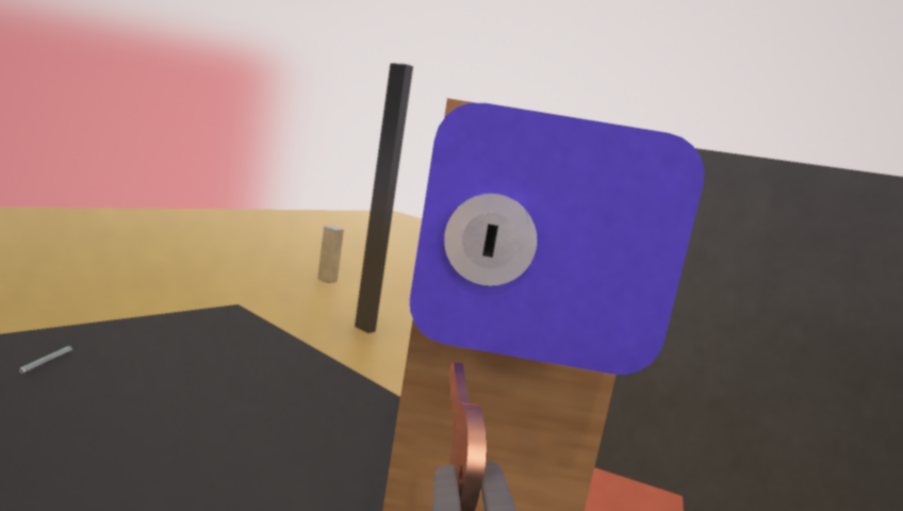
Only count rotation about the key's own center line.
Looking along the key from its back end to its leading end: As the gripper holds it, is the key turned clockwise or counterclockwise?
Clockwise
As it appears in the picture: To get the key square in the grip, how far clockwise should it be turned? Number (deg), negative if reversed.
-13
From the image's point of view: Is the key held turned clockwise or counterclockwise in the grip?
Clockwise
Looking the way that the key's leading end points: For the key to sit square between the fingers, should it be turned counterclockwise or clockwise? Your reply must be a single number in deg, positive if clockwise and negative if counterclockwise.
-13
